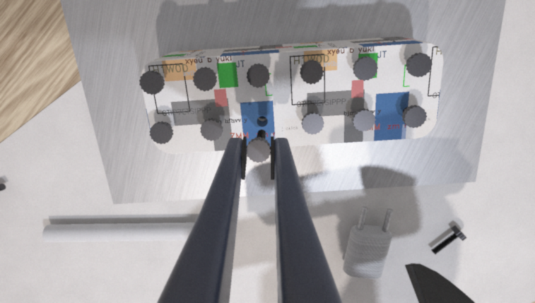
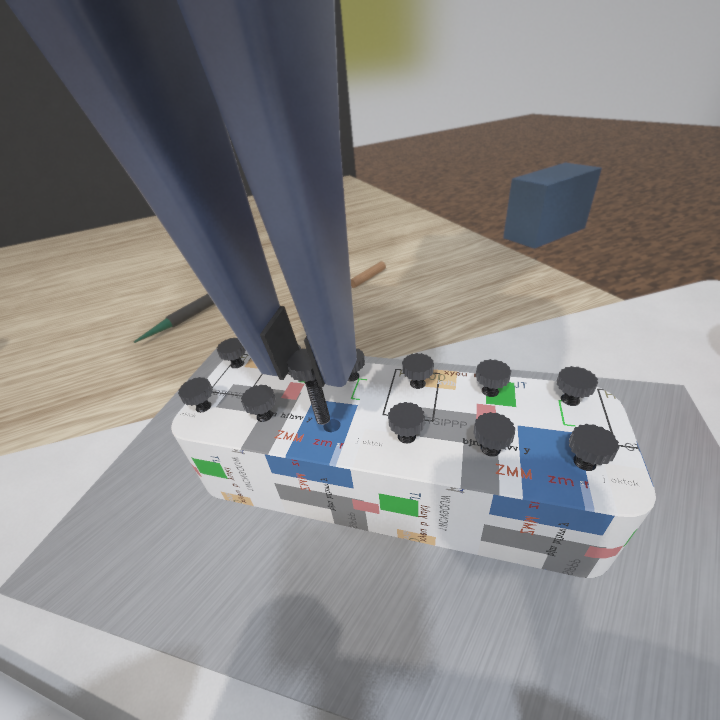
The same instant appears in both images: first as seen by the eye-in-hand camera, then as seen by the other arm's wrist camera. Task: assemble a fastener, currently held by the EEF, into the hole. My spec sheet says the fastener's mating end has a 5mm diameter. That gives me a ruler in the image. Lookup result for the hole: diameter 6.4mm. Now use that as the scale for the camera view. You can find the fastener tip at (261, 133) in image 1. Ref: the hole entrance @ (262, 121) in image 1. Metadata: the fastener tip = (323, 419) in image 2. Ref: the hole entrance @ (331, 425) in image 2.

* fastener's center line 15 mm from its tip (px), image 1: (259, 143)
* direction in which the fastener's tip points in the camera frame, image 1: [0.04, -0.37, 0.93]
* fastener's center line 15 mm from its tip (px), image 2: (314, 387)
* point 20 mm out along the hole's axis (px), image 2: (323, 385)
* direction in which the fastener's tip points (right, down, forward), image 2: [0.14, 0.79, 0.60]
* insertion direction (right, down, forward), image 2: [0.10, 0.78, 0.61]
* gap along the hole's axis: 7.8 mm
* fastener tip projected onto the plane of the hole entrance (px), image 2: (326, 434)
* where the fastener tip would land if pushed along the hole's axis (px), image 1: (262, 129)
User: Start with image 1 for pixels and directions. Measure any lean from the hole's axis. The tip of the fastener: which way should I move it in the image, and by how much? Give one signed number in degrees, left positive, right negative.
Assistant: 2.9°
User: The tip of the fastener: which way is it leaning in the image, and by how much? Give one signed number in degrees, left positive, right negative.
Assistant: -2.9°
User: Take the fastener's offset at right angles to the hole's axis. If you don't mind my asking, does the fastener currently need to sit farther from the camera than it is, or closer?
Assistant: closer
